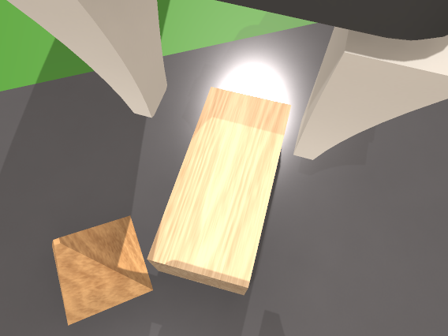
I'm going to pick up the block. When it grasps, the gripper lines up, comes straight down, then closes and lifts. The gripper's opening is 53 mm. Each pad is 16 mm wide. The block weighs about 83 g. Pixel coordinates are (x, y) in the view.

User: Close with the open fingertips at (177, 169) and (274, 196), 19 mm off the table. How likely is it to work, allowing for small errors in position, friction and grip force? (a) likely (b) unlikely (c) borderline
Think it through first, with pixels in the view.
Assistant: Way in: clear.
The fingers overlap it by 11 mm from their tips.
Width at the pads: 45 mm
Once gripped, the pads press on it head-on.
Weight: about 83 g
Center of mass: (226, 185), 1 mm horizontally from the middle of where it's gripped
The pads can hold that.
Answer: a
